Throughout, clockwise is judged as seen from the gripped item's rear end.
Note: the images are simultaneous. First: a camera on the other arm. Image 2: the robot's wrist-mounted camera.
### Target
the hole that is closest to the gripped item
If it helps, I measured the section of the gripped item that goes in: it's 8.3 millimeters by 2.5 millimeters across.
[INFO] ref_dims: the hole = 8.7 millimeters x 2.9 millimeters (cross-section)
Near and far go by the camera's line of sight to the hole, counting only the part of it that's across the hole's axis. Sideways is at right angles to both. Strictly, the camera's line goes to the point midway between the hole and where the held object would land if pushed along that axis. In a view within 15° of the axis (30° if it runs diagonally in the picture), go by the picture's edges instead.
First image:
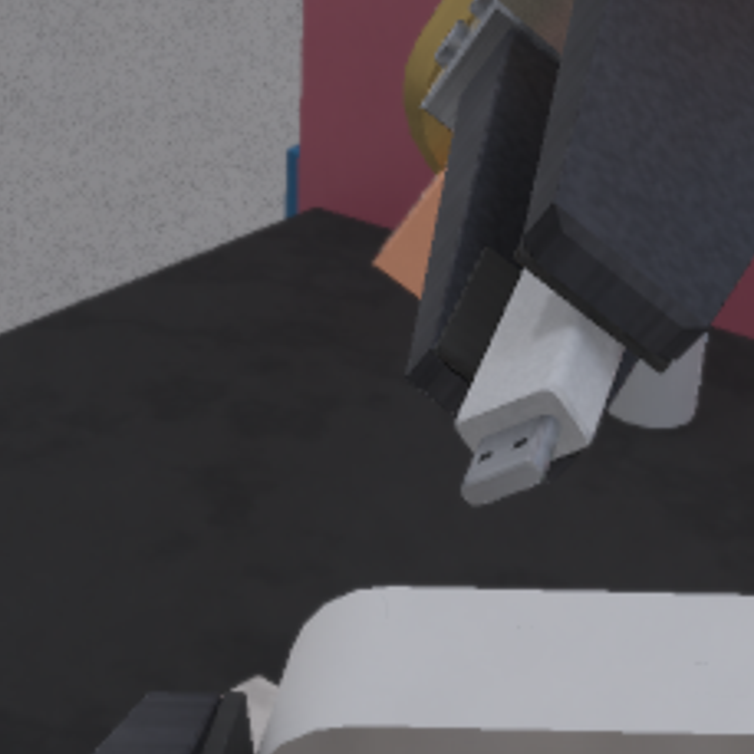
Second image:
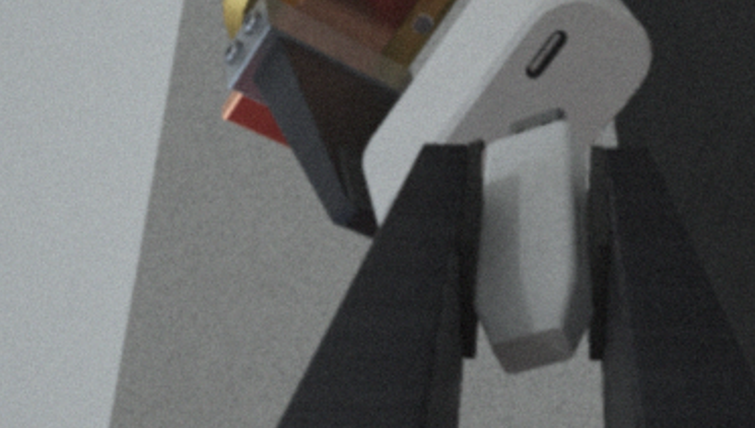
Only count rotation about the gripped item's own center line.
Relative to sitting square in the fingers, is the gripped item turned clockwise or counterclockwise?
Counterclockwise
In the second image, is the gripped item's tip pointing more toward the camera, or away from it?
Away
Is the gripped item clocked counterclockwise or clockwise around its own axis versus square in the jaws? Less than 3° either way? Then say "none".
Counterclockwise
